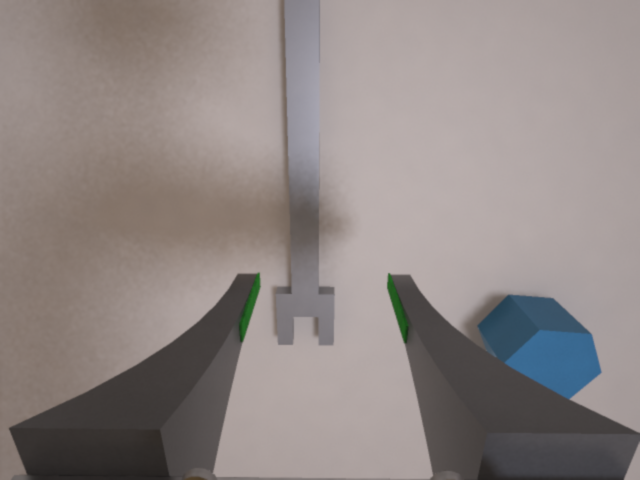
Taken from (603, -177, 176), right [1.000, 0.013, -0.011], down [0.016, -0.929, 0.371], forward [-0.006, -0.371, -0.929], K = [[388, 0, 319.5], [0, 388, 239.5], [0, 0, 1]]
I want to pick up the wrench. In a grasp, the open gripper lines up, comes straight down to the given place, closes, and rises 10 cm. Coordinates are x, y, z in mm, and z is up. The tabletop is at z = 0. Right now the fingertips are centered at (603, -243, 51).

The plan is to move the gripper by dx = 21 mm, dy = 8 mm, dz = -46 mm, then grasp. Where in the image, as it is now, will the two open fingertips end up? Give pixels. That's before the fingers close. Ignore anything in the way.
(319, 219) and (418, 219)

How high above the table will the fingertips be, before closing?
5 mm

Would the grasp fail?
Yes.

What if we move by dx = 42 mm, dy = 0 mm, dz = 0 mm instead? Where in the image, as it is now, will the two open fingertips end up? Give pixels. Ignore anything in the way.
(375, 281) and (502, 282)
